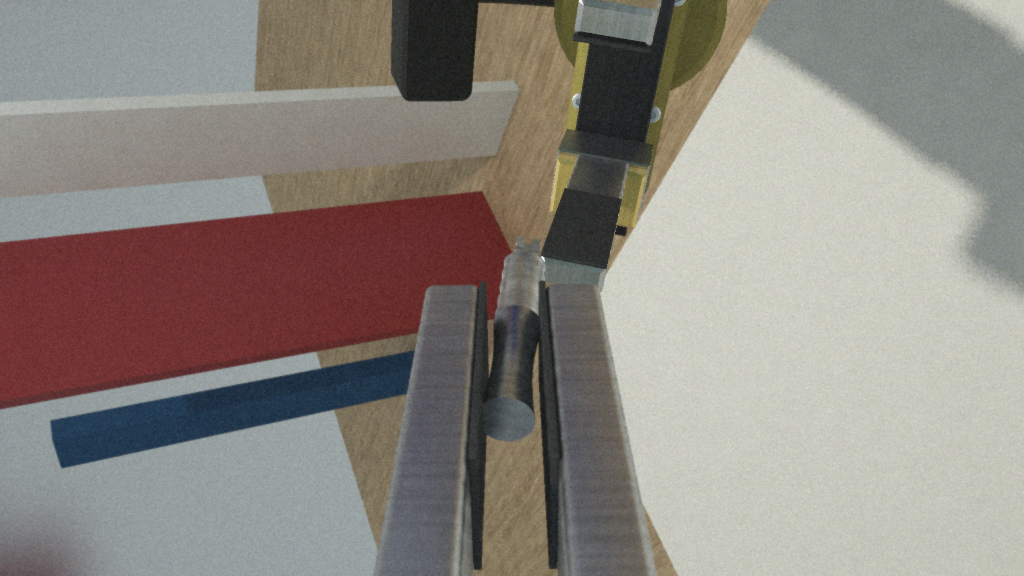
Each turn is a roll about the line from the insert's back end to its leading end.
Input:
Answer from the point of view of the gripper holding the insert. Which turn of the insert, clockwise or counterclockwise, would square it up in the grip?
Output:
counterclockwise
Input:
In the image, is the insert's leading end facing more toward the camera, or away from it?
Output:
away
